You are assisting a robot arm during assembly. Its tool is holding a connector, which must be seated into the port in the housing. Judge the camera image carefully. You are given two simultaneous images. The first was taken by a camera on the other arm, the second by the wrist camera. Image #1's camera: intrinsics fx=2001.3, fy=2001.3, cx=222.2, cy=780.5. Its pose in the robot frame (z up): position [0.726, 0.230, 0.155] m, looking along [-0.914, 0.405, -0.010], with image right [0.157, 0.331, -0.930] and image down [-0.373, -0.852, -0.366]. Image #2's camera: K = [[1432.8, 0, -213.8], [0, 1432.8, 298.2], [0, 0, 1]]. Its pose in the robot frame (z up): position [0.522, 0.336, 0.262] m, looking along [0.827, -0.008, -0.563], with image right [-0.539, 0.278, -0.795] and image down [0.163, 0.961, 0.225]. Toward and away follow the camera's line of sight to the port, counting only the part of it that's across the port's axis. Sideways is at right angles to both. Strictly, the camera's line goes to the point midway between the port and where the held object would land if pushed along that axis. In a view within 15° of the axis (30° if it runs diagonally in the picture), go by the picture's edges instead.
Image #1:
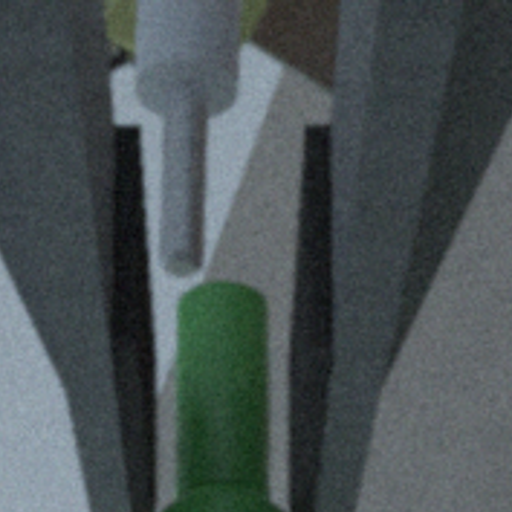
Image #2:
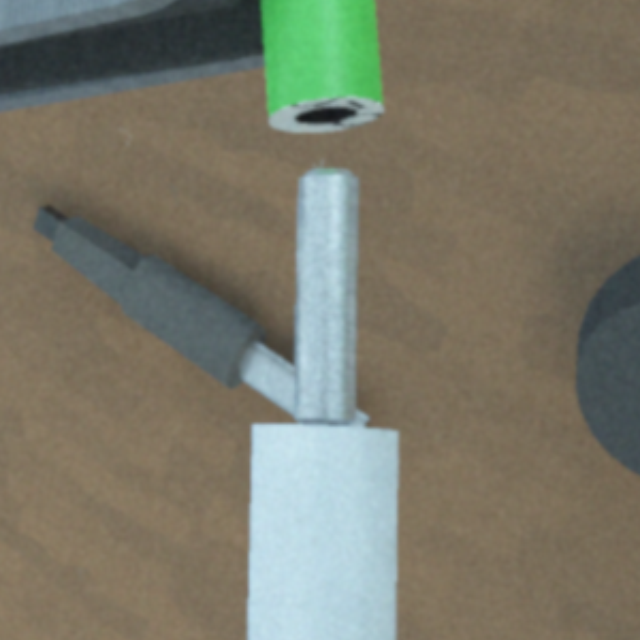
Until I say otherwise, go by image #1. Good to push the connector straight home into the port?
No. Tilt the connector's tail end 6 degrees away from the viewer, pivoting on its tip. Shift the connector 3.6 mm to the right and 1.8 mm toward the viewer. Then slide it straight in.
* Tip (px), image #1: [181, 269]
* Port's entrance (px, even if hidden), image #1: [222, 309]
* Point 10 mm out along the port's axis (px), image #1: [222, 213]
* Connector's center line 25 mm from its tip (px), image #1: [188, 23]
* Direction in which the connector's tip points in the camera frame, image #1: [-0.02, 0.96, -0.28]
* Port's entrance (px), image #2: [325, 115]
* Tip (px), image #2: [328, 172]
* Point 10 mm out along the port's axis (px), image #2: [335, 247]
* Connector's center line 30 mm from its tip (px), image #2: [321, 604]
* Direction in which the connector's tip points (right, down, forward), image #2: [0.06, -0.99, 0.11]
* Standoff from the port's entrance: 5.4 mm
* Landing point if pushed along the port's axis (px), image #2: [323, 98]
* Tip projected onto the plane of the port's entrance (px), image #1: [180, 321]

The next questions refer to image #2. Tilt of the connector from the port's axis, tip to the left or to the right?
Right

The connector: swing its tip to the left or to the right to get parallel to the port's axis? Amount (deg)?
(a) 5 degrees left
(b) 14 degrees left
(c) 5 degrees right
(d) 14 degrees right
a
